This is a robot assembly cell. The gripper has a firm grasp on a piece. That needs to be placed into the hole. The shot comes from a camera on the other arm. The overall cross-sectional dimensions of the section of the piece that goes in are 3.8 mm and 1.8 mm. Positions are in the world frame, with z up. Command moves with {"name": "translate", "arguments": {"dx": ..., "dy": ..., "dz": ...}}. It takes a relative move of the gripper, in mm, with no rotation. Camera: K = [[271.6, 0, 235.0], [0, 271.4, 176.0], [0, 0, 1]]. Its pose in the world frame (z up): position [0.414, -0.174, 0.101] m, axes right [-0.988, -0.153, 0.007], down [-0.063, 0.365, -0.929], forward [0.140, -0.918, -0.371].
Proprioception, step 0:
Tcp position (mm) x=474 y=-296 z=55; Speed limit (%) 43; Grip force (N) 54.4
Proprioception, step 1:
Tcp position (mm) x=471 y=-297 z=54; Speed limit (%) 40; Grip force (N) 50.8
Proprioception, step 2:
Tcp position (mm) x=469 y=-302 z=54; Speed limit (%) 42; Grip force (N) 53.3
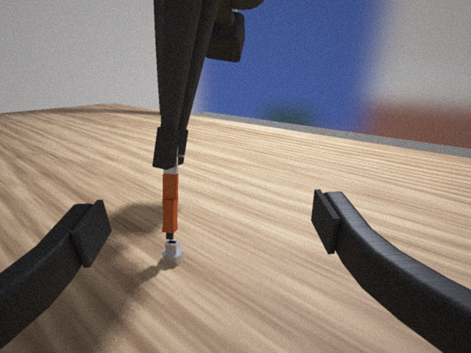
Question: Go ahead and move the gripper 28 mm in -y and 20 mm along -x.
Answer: {"name": "translate", "arguments": {"dx": -20, "dy": -28, "dz": 0}}
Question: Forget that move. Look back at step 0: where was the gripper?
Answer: x=474 y=-296 z=55
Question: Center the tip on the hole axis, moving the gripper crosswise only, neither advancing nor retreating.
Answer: {"name": "translate", "arguments": {"dx": -1, "dy": 0, "dz": 0}}
